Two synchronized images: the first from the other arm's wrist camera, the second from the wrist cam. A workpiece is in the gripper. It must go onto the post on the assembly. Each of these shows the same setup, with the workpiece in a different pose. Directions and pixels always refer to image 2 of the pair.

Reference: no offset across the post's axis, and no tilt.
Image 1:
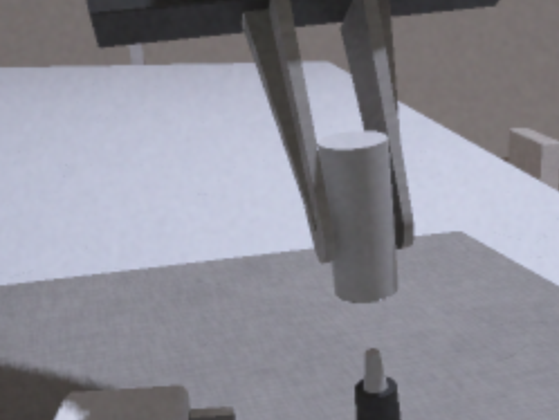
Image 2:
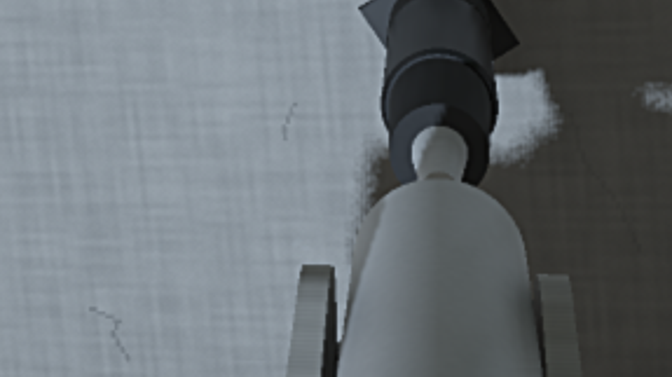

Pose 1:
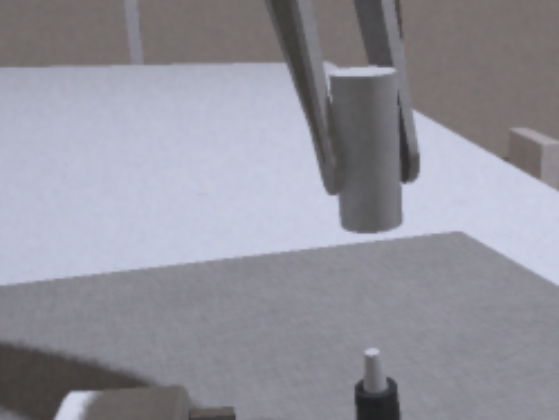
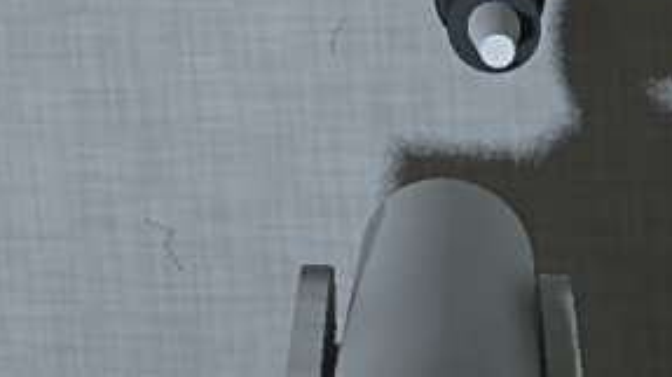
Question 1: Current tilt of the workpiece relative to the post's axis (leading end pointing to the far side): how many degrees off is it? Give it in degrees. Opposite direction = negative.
-1.3

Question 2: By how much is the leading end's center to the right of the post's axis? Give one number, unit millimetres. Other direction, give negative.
-7

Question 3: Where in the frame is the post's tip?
[497, 50]

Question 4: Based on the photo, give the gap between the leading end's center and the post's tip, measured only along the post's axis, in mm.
30

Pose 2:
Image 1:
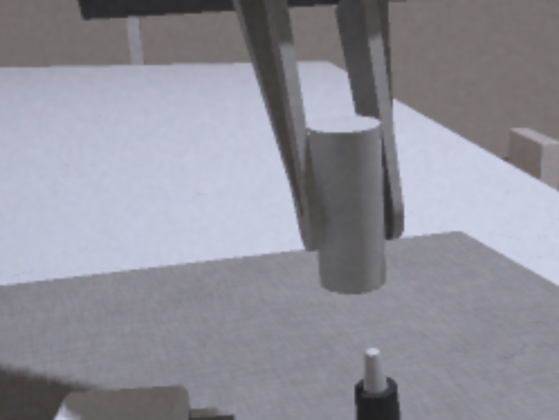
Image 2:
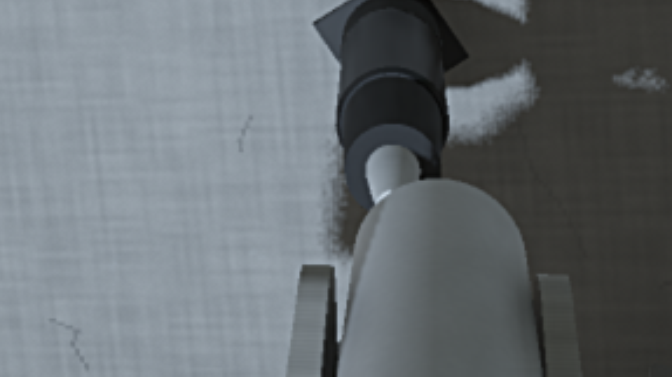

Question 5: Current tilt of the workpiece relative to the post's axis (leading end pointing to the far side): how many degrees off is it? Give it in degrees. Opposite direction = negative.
0.5

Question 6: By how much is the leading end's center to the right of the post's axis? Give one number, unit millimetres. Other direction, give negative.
4

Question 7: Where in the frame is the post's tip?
[393, 207]

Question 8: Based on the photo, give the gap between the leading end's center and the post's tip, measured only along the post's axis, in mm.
23

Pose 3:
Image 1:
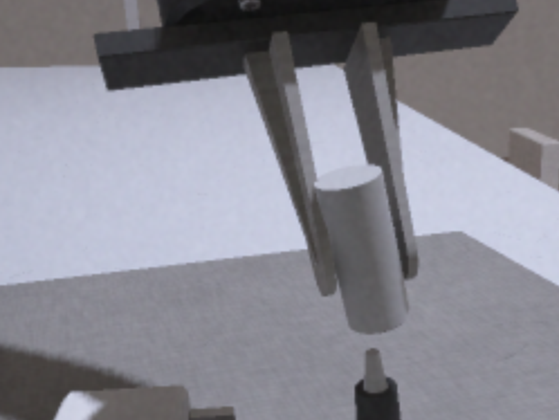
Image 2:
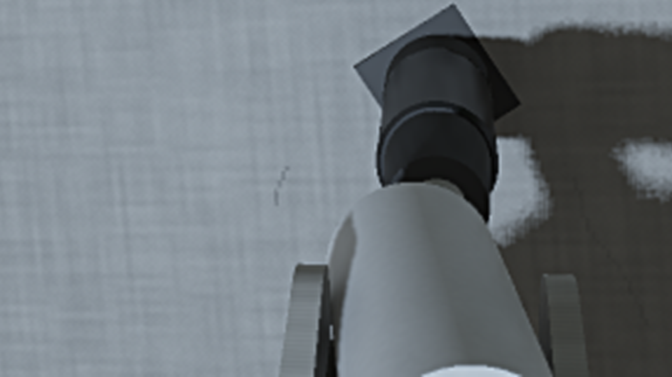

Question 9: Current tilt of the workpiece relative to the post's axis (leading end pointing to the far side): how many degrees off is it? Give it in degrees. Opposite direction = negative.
-0.5

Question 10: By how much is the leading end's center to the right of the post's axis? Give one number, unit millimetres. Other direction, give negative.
-2

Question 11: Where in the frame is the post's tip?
[437, 243]

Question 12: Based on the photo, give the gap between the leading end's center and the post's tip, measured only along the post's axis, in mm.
10

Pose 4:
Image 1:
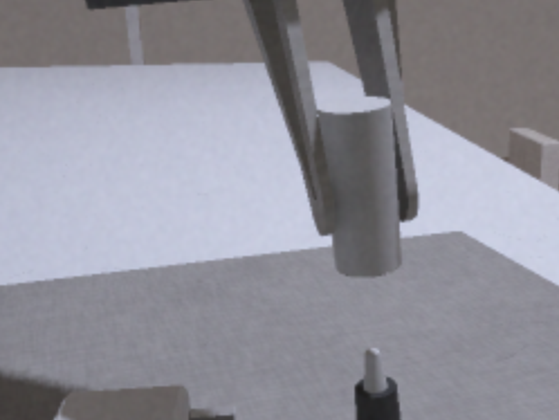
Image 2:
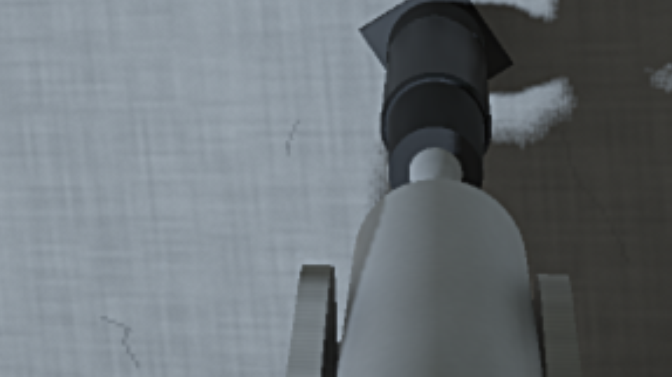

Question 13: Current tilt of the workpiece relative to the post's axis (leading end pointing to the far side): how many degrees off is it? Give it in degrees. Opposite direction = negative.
0.0

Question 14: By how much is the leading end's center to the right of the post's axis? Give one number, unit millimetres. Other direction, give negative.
0

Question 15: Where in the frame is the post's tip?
[435, 208]

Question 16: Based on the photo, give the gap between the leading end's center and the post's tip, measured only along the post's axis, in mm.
27

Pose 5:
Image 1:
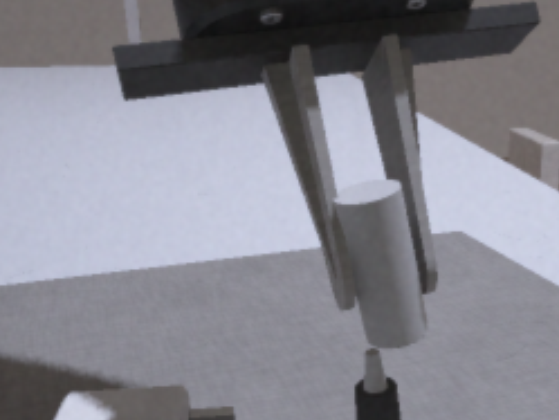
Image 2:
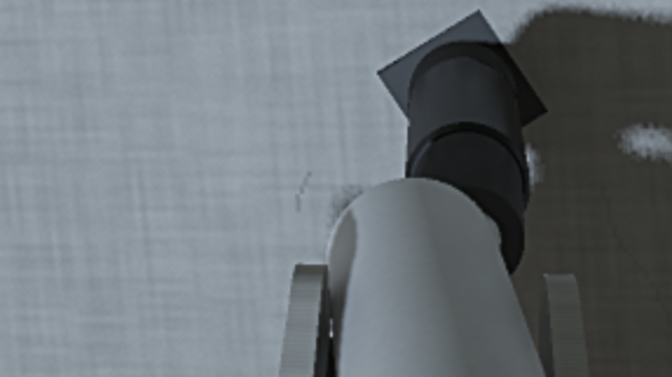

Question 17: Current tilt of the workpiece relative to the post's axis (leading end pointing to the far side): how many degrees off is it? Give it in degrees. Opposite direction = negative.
-1.9

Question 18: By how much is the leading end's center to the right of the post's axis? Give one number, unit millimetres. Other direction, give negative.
-6

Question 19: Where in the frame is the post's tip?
[472, 281]

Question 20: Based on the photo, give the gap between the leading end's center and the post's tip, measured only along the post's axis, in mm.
6
